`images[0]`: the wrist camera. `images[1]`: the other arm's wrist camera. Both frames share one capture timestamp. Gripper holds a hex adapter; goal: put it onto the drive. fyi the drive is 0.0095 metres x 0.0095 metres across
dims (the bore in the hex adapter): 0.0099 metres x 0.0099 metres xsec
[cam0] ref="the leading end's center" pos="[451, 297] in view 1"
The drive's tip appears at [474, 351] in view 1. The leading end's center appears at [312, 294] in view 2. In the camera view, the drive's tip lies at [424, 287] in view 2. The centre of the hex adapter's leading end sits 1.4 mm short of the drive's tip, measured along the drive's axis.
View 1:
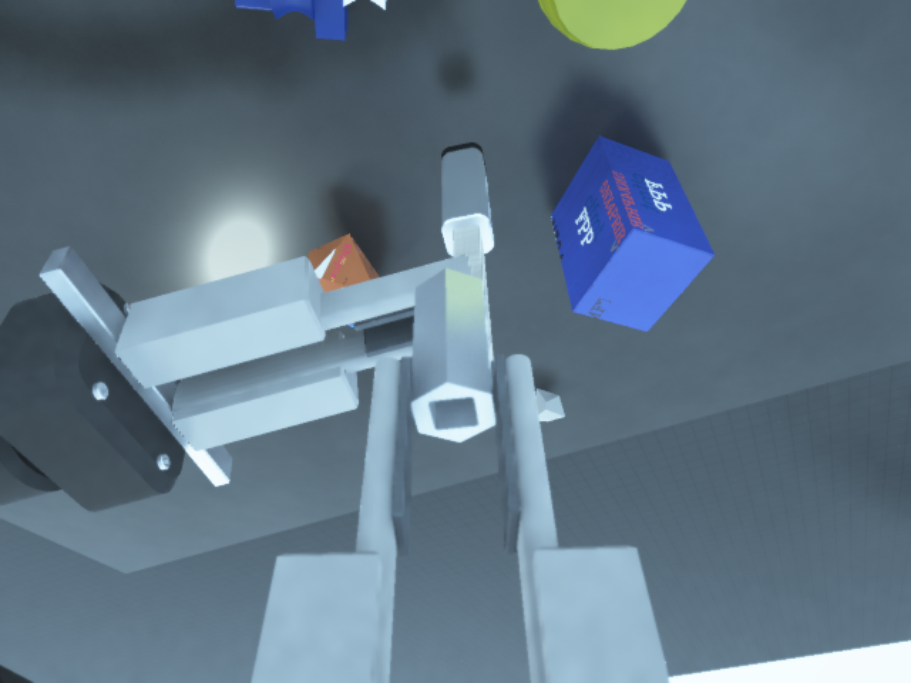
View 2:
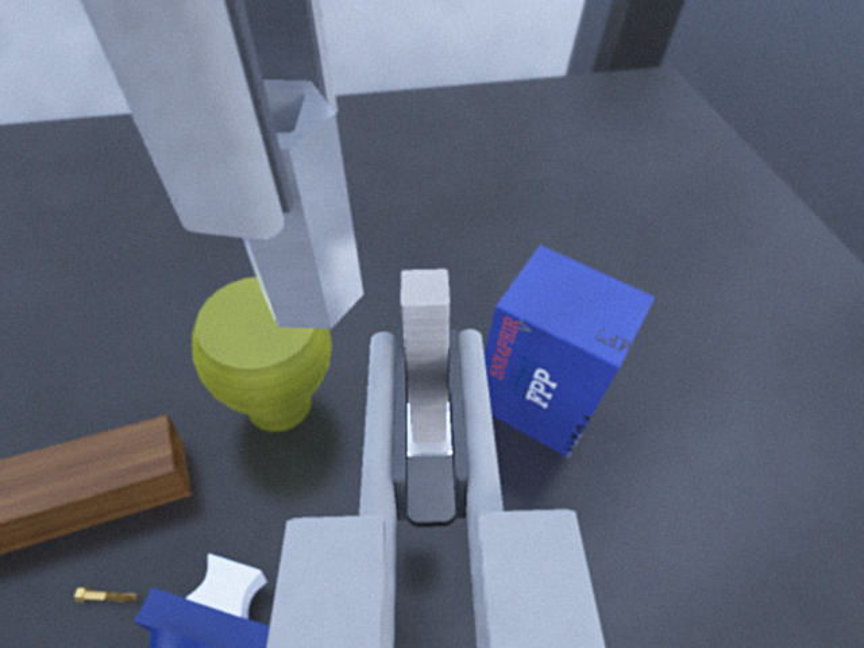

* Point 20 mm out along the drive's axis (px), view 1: [478, 404]
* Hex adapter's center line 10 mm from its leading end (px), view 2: [303, 258]
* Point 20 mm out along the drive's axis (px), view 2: [422, 211]
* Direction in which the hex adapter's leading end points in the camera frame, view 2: [0.01, 0.62, 0.79]
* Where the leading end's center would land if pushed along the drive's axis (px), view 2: [313, 298]
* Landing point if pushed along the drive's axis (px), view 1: [451, 294]

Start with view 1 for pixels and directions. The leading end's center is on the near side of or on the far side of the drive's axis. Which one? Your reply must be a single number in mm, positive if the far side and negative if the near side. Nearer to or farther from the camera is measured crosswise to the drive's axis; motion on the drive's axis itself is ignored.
-21.4

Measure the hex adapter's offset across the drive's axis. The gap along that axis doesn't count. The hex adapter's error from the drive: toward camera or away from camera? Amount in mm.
Toward camera, 21.4 mm.

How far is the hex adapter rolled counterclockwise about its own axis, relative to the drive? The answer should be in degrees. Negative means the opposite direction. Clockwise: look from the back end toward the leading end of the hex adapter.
-4

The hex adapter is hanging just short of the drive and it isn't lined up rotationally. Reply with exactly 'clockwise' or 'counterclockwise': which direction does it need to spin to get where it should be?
counterclockwise

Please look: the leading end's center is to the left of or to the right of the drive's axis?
Left

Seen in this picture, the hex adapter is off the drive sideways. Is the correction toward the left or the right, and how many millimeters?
Toward the right, 5.8 mm
